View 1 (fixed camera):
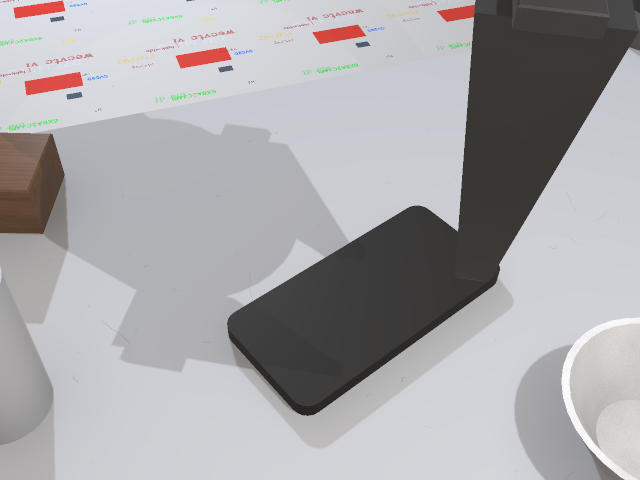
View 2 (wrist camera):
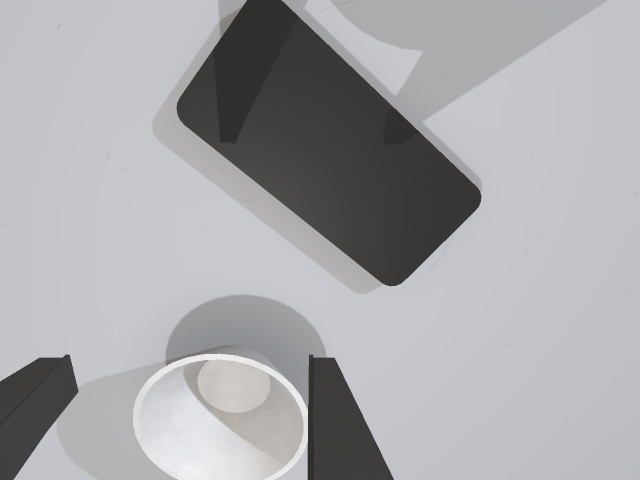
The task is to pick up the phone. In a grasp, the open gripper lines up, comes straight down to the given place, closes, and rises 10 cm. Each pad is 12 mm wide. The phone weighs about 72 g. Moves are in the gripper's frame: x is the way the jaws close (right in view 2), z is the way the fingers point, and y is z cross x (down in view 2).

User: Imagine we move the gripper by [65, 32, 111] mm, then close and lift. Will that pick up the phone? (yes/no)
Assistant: no
